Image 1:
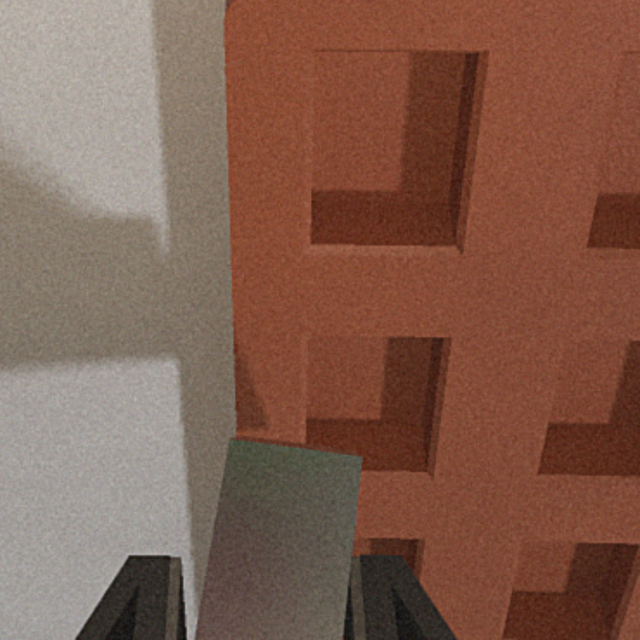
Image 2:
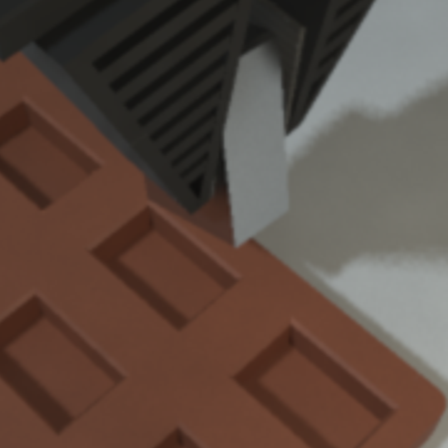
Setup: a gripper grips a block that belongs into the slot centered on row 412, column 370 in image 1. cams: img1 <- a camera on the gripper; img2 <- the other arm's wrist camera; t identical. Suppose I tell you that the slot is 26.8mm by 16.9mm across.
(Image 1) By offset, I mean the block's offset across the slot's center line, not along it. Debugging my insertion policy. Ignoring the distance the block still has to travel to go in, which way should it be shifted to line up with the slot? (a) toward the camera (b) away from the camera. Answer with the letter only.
b

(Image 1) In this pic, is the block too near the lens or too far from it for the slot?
Too near

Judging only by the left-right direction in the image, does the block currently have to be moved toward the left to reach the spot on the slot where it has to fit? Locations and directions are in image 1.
No

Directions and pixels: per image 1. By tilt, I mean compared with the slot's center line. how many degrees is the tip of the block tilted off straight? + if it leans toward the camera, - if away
+16.5°

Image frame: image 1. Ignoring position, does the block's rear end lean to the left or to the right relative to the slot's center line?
Left

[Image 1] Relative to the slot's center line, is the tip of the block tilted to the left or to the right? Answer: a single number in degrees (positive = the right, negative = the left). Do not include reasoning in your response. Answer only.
+8.2
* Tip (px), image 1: x=297, y=479
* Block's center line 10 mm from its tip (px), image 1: x=285, y=563
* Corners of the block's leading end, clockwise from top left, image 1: x=240, y=435, x=354, y=450, x=348, y=519, x=248, y=504
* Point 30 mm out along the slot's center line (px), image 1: x=383, y=620
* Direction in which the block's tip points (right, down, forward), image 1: [0.16, -0.81, 0.56]
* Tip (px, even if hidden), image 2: x=217, y=208
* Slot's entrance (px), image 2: x=163, y=262
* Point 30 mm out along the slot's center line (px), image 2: x=158, y=173
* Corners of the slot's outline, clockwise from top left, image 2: x=89, y=248, x=148, y=202, x=237, y=277, x=179, y=326
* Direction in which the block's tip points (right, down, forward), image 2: [0.11, 0.72, 0.69]
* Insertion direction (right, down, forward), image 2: [-0.01, 0.48, 0.88]
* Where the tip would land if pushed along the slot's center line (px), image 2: x=216, y=252
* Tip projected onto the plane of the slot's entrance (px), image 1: x=297, y=379
